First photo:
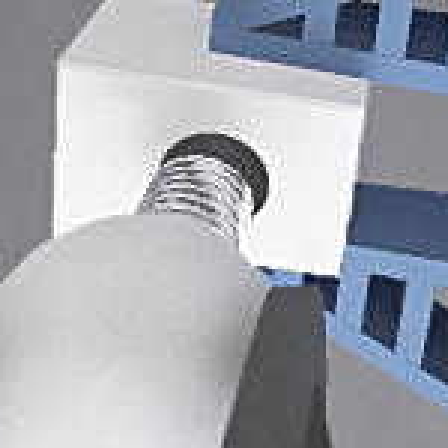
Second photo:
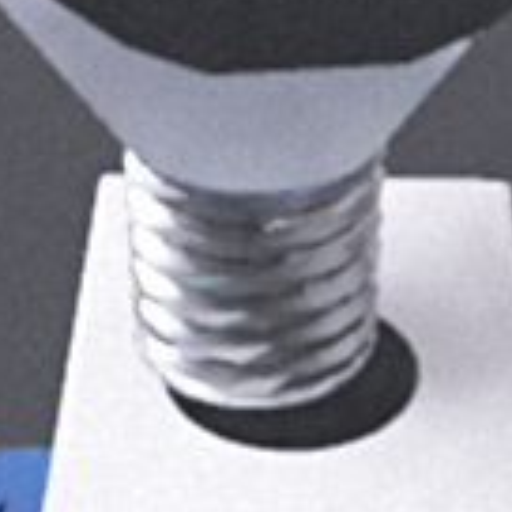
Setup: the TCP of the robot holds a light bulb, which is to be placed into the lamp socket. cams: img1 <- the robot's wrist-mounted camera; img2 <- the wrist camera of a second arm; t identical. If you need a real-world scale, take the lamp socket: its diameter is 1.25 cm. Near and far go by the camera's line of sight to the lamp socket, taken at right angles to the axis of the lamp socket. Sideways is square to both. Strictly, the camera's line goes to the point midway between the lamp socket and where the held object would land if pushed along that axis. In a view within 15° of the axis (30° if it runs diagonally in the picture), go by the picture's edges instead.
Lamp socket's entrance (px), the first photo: [214, 181]
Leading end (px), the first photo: [201, 198]
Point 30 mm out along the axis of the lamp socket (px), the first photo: [142, 362]
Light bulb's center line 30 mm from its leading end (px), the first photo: [125, 384]
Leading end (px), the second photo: [255, 336]
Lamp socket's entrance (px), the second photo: [291, 369]
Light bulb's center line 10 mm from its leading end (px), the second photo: [254, 157]
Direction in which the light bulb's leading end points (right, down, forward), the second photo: [-0.01, 0.79, 0.61]
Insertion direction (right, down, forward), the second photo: [-0.01, 0.79, 0.61]
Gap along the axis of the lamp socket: 1.1 mm
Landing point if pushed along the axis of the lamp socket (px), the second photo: [255, 354]
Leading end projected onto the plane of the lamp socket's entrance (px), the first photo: [203, 193]
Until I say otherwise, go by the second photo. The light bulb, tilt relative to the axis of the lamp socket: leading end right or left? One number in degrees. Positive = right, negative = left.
0
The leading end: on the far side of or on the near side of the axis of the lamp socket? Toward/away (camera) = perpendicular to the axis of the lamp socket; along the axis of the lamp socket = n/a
Far side
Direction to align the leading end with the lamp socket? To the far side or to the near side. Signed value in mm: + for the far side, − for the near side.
-1.1
